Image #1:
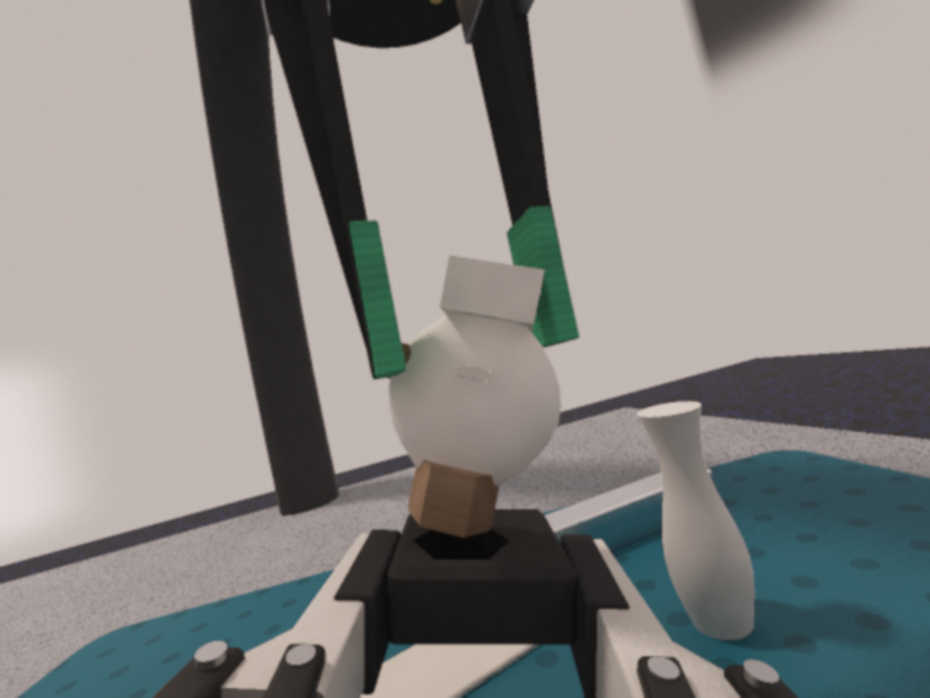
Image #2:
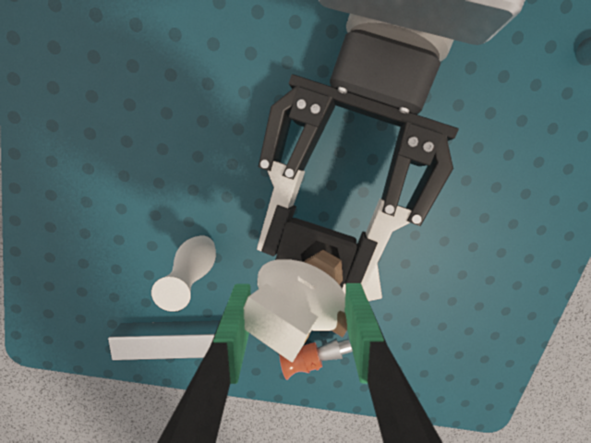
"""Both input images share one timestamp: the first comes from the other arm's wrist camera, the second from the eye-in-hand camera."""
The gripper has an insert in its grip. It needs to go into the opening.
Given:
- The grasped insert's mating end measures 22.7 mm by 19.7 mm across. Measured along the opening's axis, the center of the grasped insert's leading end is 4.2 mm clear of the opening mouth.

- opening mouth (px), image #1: (461, 540)
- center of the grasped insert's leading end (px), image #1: (448, 521)
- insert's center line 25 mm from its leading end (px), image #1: (466, 425)
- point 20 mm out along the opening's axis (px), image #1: (462, 461)
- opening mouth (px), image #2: (321, 261)
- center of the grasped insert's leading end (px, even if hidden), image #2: (325, 268)
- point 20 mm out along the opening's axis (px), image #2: (316, 273)
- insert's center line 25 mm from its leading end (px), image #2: (310, 285)
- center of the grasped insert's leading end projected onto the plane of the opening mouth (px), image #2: (325, 266)
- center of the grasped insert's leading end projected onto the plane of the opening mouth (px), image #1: (448, 537)
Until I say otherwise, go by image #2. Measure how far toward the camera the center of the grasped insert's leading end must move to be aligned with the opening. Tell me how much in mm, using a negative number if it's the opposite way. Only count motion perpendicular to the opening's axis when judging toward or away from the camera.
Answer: 2.0
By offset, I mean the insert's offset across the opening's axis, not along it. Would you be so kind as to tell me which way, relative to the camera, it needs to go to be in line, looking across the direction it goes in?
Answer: Toward the camera
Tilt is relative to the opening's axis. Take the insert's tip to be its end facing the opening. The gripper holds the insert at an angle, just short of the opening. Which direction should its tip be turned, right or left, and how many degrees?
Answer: Left, 11 degrees
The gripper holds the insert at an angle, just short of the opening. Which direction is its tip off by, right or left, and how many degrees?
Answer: Right, 11 degrees
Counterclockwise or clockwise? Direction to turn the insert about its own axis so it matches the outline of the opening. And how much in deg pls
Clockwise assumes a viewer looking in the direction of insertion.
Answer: 8° counterclockwise
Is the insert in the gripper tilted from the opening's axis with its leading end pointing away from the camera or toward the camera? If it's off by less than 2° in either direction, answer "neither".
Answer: toward
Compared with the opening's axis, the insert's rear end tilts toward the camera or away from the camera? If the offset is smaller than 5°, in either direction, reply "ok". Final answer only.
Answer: ok
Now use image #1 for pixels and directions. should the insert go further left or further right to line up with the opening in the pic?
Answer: further right
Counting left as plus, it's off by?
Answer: 3.5 mm
